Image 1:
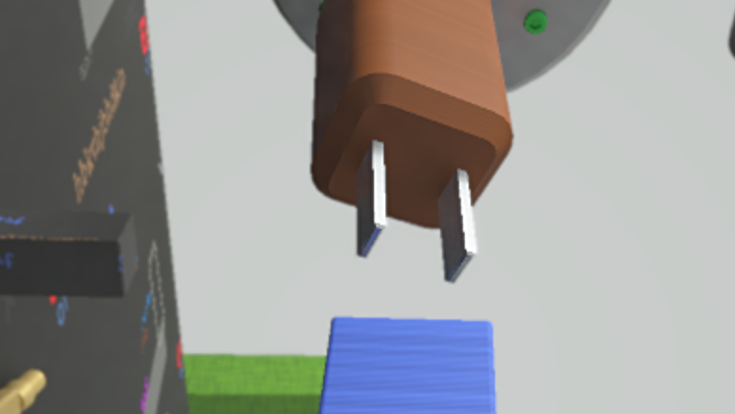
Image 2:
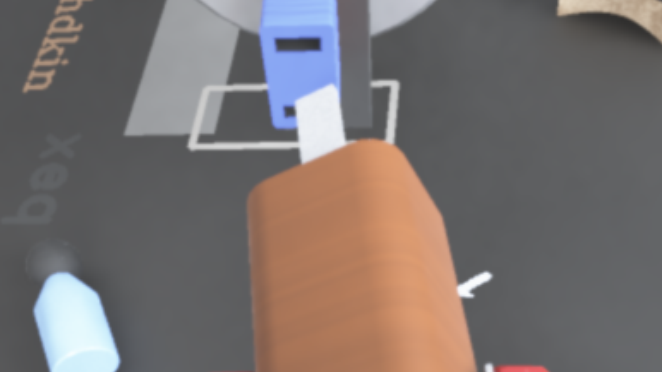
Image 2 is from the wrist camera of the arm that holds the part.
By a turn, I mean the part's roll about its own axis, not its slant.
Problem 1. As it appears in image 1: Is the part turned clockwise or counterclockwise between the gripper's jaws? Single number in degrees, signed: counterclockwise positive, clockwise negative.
-24
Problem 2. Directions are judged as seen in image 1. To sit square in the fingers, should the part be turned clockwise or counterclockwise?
counterclockwise
